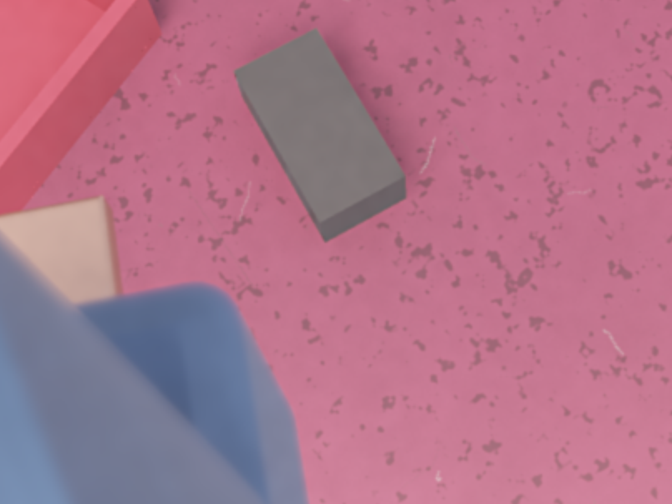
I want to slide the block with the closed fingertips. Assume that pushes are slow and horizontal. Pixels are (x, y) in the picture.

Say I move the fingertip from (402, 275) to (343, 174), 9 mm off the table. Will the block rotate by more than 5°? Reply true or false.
false
